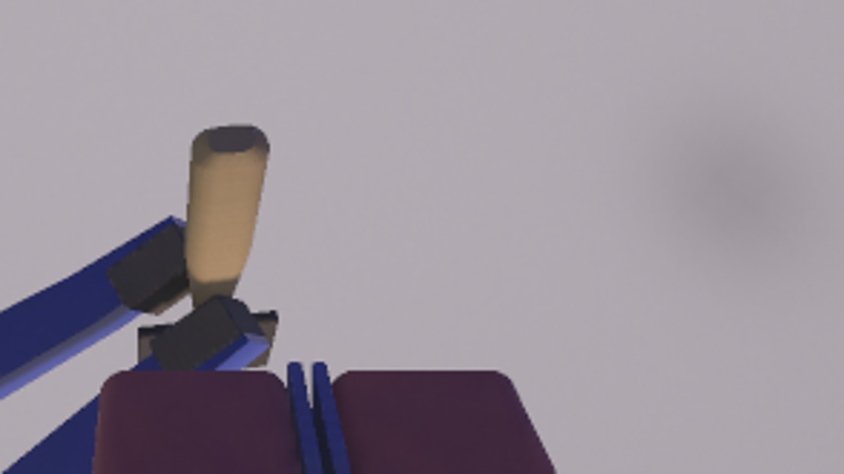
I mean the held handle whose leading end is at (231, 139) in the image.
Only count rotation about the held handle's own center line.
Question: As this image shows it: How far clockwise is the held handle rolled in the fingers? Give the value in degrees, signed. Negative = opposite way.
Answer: +23

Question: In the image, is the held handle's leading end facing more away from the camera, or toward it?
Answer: Toward

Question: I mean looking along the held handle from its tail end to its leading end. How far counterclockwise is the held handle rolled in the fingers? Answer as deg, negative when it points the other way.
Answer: +23

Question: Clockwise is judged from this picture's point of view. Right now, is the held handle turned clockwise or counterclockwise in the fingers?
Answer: Clockwise
